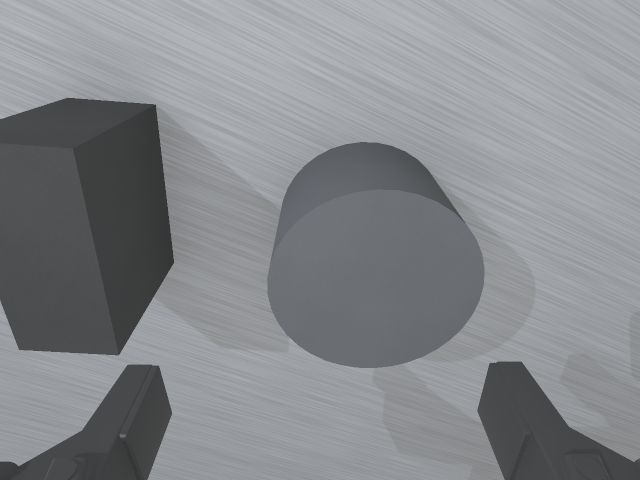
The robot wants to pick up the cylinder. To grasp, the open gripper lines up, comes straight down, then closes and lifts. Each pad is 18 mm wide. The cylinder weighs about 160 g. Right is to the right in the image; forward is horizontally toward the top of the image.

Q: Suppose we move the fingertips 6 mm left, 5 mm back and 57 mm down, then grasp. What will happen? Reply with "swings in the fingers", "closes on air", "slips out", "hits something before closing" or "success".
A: hits something before closing

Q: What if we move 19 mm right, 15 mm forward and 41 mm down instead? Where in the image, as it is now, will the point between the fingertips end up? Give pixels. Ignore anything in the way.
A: [381, 257]
